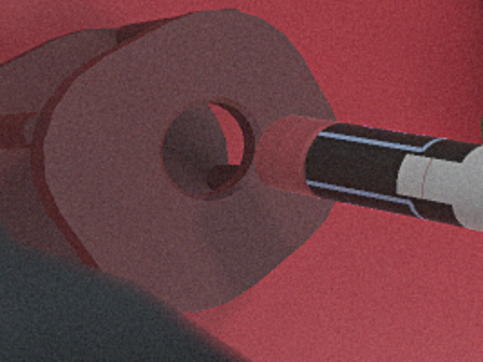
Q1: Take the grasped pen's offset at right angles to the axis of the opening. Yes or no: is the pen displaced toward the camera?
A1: Yes

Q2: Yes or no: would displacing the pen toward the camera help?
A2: No

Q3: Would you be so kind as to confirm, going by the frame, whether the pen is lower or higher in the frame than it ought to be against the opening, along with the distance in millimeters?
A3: Lower, 0.7 mm

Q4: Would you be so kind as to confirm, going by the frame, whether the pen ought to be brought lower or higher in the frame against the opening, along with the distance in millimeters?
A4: Higher, 0.7 mm

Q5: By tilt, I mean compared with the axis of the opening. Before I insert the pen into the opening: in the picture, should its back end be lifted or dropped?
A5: Lifted

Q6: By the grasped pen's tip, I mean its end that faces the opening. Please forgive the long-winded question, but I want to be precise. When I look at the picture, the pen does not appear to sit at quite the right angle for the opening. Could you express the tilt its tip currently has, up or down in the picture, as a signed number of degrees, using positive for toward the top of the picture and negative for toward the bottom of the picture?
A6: +8°

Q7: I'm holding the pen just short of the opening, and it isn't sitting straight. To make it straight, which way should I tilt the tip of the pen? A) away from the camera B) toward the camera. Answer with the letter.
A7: A

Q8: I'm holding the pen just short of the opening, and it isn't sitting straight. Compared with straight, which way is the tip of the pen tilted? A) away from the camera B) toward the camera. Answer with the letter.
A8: B
